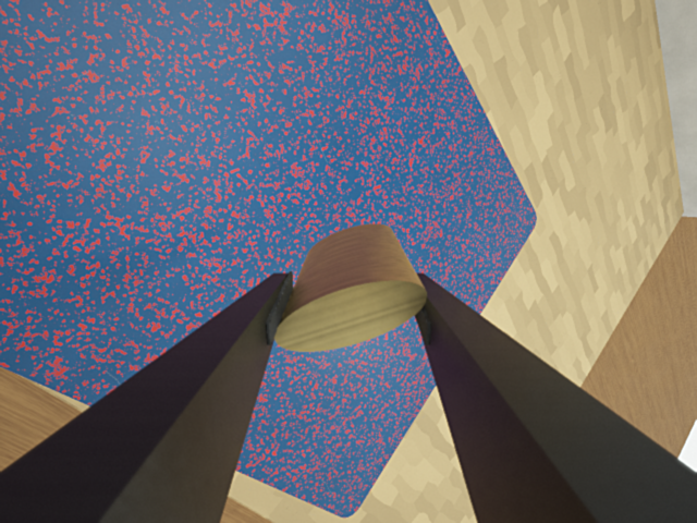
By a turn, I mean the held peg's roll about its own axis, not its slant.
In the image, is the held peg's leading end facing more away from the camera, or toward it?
Away
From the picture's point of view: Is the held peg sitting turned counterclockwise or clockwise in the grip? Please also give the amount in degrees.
Counterclockwise, 19.0°
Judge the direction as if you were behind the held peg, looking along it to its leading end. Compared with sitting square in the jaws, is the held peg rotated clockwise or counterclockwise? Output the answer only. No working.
Counterclockwise
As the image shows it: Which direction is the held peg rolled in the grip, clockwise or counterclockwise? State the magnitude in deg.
Counterclockwise, 19.0°
